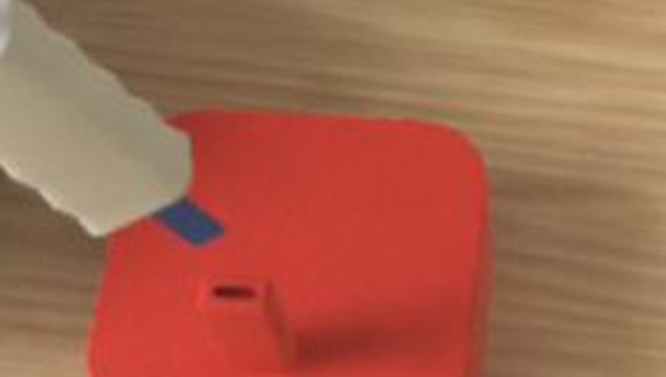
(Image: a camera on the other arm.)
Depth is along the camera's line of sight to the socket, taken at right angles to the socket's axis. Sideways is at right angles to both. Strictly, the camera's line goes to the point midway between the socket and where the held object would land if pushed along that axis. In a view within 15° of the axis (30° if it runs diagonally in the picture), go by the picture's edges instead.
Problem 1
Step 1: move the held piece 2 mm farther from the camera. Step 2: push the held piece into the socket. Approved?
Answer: Not yet. Tilt the held piece's top 21 degrees right and 15 degrees closer to the camera, pivoting on its tip. Turn it 15 degrees clockwise, as seen from its top. Then make that move, and guide it straight in.
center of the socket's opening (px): (234, 292)
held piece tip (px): (209, 238)
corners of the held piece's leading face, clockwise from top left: (192, 242), (226, 226), (227, 233), (192, 249)
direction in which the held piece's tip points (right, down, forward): [0.43, 0.45, 0.78]
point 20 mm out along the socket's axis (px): (196, 207)
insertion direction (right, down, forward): [0.00, 0.45, 0.89]
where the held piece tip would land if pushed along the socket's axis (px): (240, 307)
